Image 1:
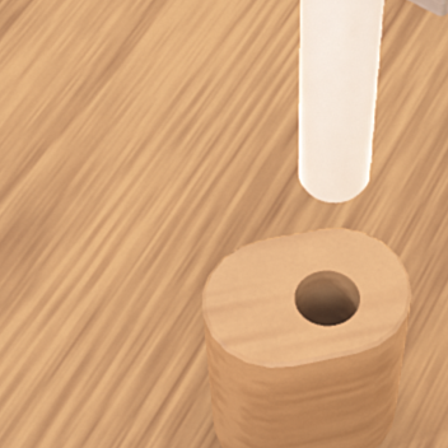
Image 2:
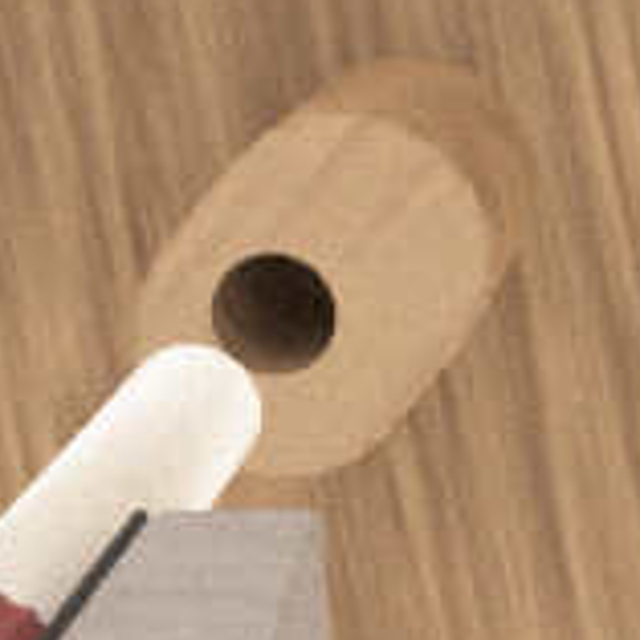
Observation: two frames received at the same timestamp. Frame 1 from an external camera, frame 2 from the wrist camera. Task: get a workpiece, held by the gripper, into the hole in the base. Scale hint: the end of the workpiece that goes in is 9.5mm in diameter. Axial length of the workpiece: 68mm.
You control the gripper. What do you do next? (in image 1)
It's lined up and straight, so guide it straight in.
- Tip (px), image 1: (333, 177)
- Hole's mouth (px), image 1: (327, 298)
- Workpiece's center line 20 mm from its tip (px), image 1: (338, 75)
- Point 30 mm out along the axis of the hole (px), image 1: (332, 177)
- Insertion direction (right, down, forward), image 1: [-0.03, 0.55, 0.83]
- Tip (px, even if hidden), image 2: (195, 407)
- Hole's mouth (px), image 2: (273, 314)
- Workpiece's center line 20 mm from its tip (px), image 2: (133, 486)
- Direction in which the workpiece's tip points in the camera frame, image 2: [0.00, -0.24, 0.97]
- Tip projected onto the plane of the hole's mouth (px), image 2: (272, 316)
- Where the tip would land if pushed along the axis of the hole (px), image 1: (328, 297)
